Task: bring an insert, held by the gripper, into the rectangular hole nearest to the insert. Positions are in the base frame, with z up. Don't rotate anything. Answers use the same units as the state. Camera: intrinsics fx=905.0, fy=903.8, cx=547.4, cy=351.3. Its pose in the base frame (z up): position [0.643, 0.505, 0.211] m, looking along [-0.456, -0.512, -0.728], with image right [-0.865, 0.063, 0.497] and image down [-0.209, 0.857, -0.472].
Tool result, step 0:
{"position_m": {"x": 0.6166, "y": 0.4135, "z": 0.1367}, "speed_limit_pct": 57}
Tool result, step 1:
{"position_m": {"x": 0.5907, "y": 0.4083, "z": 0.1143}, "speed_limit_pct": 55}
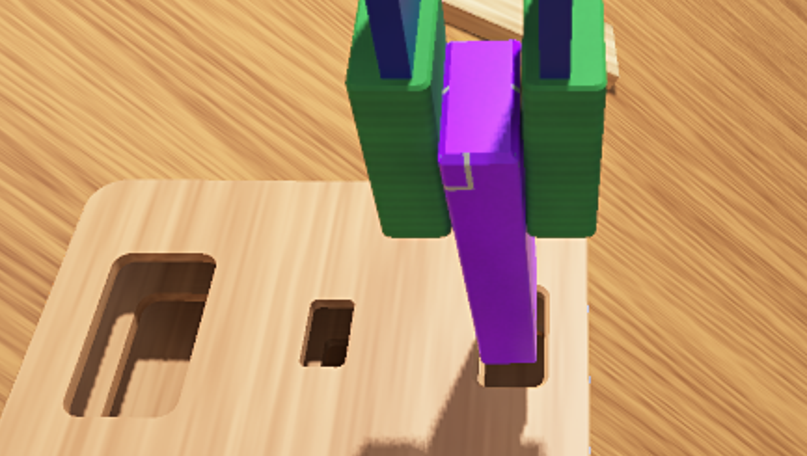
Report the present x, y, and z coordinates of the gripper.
{"x": 0.5907, "y": 0.4083, "z": 0.1143}

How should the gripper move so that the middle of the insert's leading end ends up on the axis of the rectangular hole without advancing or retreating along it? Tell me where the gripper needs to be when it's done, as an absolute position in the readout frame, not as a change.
{"x": 0.5904, "y": 0.4039, "z": 0.1142}

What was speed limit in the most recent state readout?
55%

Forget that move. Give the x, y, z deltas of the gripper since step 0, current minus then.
{"x": -0.0259, "y": -0.0052, "z": -0.0224}
